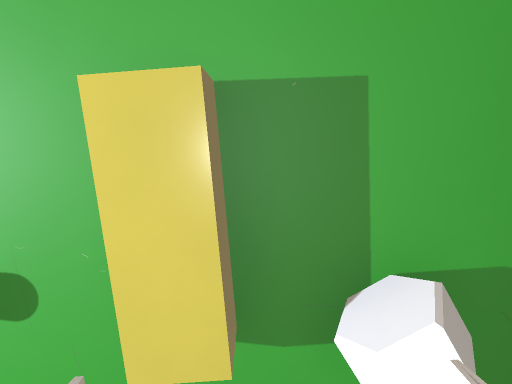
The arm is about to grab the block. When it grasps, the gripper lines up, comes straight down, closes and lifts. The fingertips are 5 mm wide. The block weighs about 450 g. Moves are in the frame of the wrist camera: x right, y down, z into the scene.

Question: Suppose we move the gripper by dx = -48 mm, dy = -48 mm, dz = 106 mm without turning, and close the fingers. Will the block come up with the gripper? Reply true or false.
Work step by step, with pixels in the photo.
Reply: Open fingertips: (94, 203) and (268, 195)
Their height above the table: 19 mm
Way in: clear.
The fingers overlap it by 32 mm from their tips.
Width at the pads: 59 mm
Once gripped, the pads press on it head-on.
Weight: about 450 g
Center of mass: (172, 226), 15 mm horizontally from the middle of where it's gripped
The pads can hold that.
Answer: true

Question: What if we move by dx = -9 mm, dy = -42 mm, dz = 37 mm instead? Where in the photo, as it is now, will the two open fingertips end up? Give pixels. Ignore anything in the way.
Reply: (110, 226) and (374, 214)

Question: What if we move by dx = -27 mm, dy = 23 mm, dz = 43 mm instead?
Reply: (72, 379) and (324, 368)

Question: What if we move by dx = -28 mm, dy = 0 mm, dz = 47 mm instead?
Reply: (74, 321) and (319, 310)

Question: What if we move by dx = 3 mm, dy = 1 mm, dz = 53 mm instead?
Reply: (151, 318) and (387, 307)

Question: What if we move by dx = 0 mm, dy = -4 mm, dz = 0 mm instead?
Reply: (84, 369) and (449, 352)

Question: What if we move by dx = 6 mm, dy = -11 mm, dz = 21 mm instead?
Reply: (131, 317) and (431, 304)
